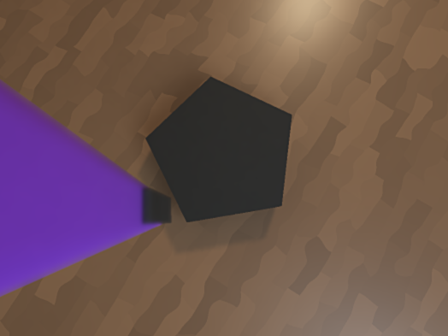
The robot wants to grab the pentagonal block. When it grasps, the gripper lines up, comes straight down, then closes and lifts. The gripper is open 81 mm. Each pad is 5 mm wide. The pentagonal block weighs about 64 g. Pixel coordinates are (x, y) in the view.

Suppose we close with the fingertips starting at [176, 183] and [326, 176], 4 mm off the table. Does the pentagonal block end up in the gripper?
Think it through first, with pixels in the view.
Way in: a finger hits the pentagonal block at [172, 184].
Answer: No.
